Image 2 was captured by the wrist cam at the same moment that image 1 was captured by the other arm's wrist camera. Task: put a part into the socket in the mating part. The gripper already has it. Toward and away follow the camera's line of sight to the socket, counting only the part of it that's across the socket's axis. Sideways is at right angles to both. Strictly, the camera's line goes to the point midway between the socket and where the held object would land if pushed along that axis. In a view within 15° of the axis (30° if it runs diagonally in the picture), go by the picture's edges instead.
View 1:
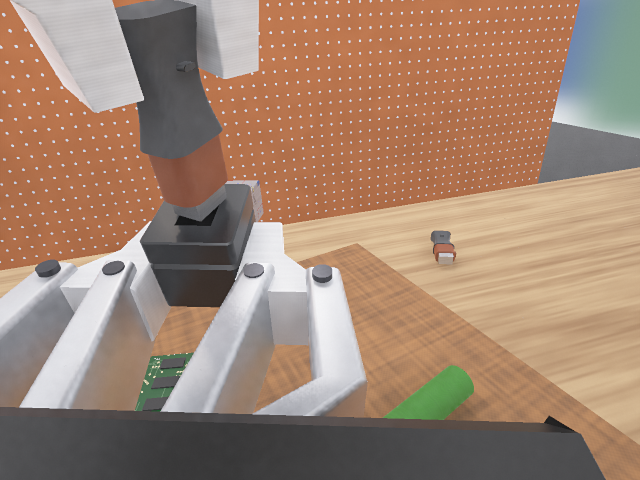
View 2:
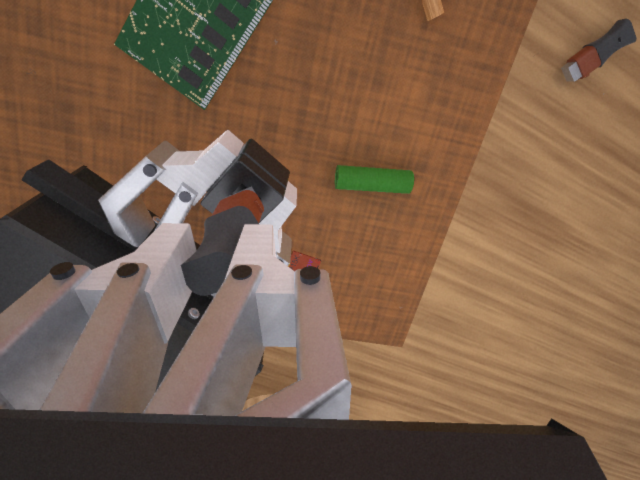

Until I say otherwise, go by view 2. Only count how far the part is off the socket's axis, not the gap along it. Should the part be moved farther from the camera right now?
Yes
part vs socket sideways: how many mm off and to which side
1 mm, right
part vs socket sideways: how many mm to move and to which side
1 mm, left
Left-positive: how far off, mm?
-1 mm
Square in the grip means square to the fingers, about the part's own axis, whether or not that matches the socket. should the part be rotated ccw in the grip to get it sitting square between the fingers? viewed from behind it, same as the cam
no
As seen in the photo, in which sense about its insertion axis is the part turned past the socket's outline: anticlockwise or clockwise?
clockwise
